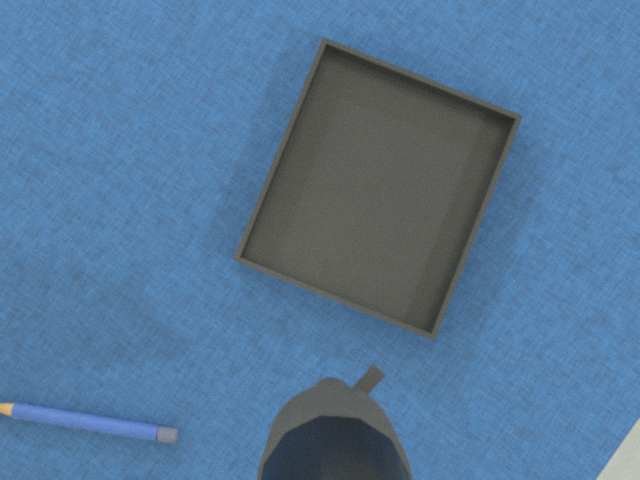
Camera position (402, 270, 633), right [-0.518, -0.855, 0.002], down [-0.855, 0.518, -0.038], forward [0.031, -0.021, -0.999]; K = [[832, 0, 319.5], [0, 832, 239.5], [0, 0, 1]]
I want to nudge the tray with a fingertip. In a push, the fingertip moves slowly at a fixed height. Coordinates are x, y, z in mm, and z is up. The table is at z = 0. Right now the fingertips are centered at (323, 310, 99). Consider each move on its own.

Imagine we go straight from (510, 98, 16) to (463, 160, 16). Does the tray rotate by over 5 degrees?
No.

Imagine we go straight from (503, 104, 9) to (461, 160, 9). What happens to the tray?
It slides along with almost no turn.

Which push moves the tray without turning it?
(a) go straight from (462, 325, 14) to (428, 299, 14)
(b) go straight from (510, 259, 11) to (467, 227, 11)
(b)

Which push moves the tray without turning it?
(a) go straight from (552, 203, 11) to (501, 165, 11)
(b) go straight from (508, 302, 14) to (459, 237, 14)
(b)

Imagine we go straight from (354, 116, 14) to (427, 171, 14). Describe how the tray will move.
It slides, and turns counterclockwise by about 10° (seen from above).
